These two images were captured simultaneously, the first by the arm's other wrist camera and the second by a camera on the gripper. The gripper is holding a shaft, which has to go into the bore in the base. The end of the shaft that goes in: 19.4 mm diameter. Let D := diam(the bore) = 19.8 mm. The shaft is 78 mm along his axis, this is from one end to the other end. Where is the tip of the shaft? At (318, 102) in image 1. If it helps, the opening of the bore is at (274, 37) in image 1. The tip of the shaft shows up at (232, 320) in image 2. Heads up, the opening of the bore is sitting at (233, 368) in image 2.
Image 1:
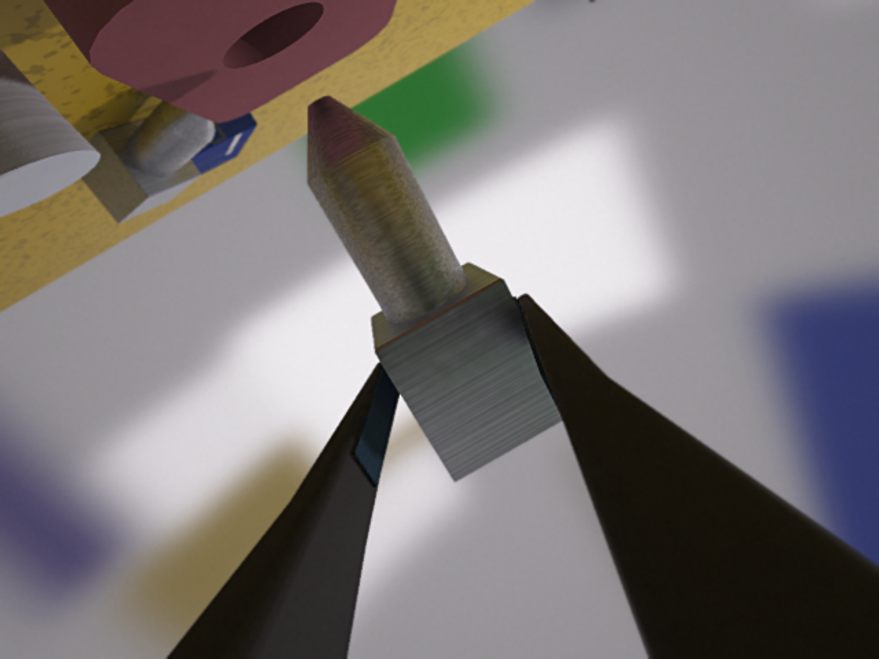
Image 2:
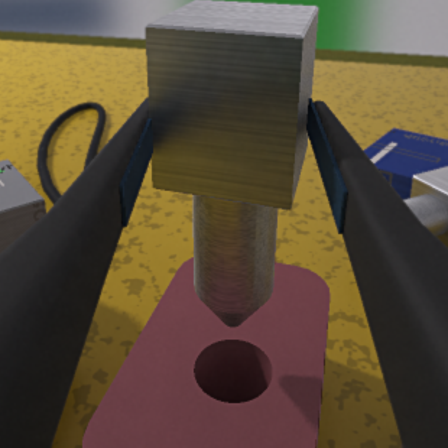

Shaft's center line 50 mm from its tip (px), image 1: (441, 324)
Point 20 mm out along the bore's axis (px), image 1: (338, 146)
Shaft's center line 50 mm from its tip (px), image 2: (236, 141)
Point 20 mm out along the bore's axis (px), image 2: (233, 302)
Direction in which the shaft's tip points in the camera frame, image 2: [-0.01, 0.93, 0.36]
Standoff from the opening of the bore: 11.4 mm
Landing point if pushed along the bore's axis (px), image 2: (232, 356)
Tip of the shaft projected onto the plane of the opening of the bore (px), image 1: (282, 39)
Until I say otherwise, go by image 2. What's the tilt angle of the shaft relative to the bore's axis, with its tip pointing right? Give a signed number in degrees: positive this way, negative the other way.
-1
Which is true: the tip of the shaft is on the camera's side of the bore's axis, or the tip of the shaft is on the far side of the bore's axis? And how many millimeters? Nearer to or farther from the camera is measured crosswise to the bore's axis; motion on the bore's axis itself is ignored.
Far side, 4.0 mm
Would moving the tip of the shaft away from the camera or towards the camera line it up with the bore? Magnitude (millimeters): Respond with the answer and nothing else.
Towards, 4.0 mm
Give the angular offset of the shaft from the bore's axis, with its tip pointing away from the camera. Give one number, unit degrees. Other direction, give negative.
4
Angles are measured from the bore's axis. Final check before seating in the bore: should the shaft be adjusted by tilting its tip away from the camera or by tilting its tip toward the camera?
It should be adjusted by tilting its tip 4° toward the camera.
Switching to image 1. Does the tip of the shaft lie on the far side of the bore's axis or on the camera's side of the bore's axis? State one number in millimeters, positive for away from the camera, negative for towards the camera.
3.9
